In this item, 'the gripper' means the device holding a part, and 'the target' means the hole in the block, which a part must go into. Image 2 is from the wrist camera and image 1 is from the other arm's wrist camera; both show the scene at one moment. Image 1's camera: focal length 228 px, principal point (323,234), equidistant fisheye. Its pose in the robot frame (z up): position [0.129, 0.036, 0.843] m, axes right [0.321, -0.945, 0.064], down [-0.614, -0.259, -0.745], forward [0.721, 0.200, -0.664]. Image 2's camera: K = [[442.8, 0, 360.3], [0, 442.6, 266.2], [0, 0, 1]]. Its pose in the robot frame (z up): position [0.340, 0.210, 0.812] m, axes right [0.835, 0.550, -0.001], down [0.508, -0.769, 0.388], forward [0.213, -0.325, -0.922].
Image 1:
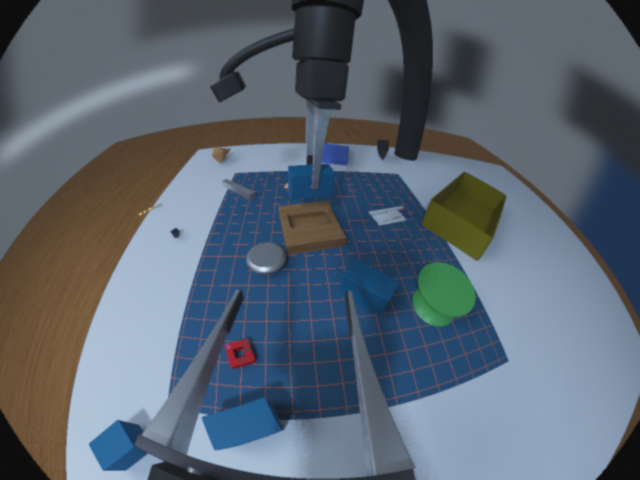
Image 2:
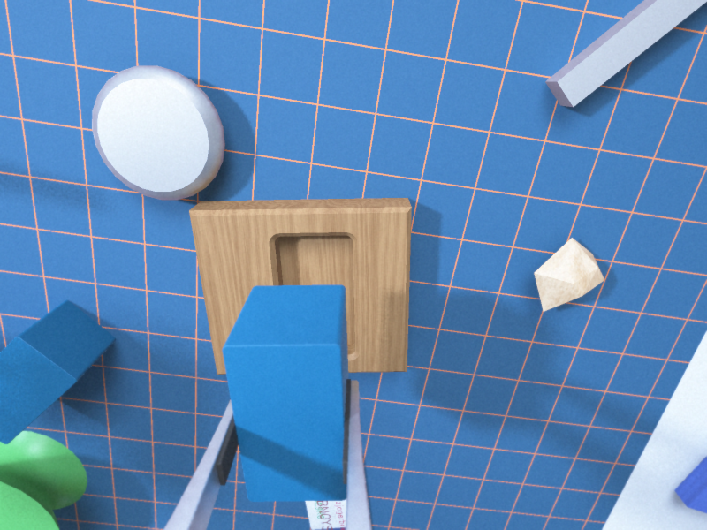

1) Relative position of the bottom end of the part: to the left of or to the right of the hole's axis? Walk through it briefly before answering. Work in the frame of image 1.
Leading end at (309,191), hole at (309,218)
Gap along the axis ≈ 44.0 mm
Pushed straight in, it lands at (309,218)
Its miss has a component of 0.7 px left
Scale that way ≈ 0.7 px/mm
Offset = 0.7 / 0.7 = 1.0 mm
Answer: left
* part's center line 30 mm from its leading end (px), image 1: (311,171)
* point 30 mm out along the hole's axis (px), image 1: (310,200)
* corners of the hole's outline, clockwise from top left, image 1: (288,213), (325,209), (332,222), (291,227)
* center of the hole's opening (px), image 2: (316,300)
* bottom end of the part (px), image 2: (304,357)
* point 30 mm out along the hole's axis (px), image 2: (309,338)
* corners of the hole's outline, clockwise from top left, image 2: (273,238), (352,236), (355,356), (285,357)
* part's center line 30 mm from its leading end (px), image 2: (291,422)
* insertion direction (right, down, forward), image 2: [0.00, -0.39, 0.92]
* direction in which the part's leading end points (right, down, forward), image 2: [0.00, -0.41, 0.91]
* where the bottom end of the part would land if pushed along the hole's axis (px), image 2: (316,298)
